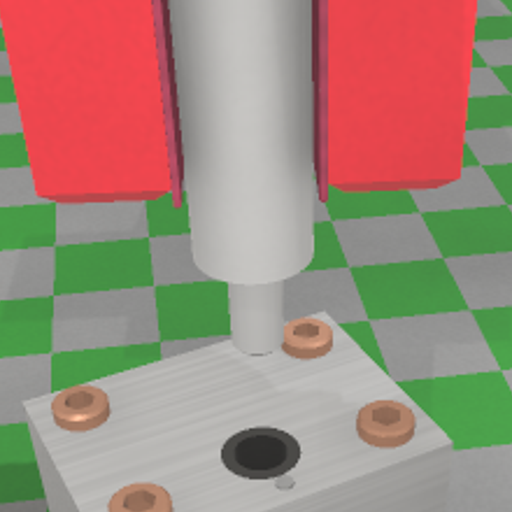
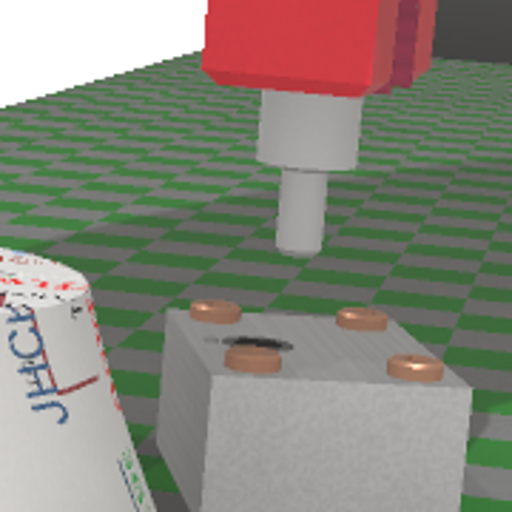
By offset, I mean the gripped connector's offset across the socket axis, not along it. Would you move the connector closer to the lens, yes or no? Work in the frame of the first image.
Yes
